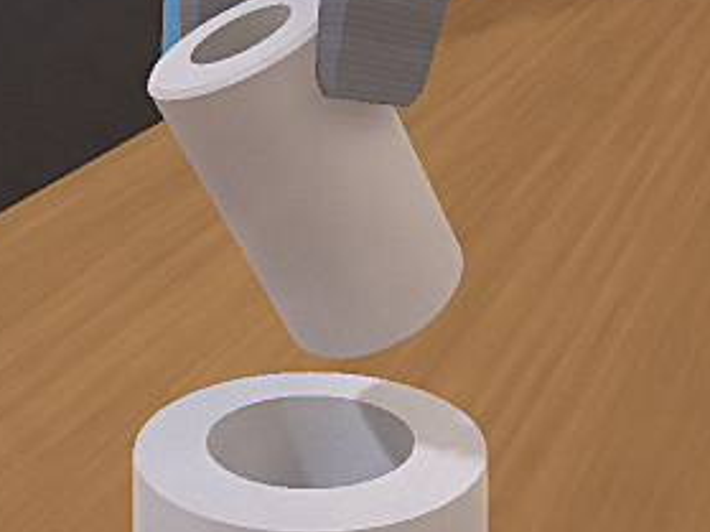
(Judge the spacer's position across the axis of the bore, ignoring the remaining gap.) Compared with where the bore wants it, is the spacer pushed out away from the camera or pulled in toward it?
Pushed out

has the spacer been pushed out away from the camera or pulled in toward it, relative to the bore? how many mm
pushed out away from the camera, 4.3 mm

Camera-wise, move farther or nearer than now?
Nearer

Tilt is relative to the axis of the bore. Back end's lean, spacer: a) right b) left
b

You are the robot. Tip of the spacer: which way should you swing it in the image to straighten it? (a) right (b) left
b

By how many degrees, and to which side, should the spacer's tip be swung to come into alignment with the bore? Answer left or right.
24 degrees, left

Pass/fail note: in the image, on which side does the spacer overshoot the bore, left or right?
Right

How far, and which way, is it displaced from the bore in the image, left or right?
5.6 mm right

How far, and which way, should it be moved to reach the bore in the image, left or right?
5.6 mm left

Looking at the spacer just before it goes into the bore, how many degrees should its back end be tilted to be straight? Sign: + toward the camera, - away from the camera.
-23°

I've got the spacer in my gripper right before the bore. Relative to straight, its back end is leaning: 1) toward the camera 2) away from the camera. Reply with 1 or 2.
1

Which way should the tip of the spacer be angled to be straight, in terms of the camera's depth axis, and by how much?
Toward the camera, 23°
